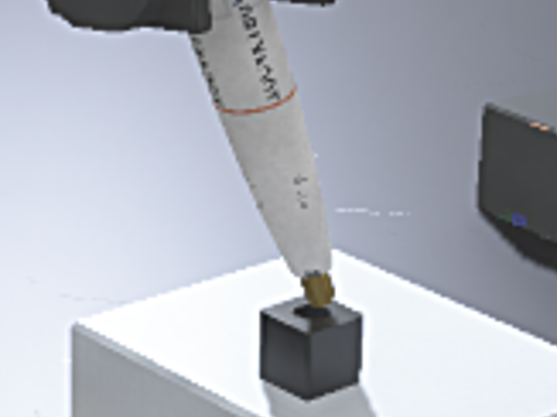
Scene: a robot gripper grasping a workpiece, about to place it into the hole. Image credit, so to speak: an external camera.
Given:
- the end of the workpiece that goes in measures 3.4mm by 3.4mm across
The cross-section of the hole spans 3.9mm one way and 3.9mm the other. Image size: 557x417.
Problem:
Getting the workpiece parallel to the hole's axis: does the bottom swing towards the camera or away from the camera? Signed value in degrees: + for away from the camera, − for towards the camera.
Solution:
-11

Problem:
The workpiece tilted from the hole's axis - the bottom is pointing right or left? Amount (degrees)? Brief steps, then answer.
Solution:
Bottom at (322, 301)
30 mm back along its center line: (246, 72)
If it were straight, that would be at (334, 41)
The difference has a component of 85.6 px left
At about 9.47 px/mm, that's 85.6 / 9.47 = 9.0 mm
Its upper end leans asin(9.0 / 30) = 17° that way, so its bottom points right
Answer: right, 17°
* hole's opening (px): (312, 312)
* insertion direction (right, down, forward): [-0.03, 0.90, 0.43]
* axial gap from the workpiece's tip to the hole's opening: 1.0 mm
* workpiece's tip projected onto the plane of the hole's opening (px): (322, 309)
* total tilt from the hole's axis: 21°
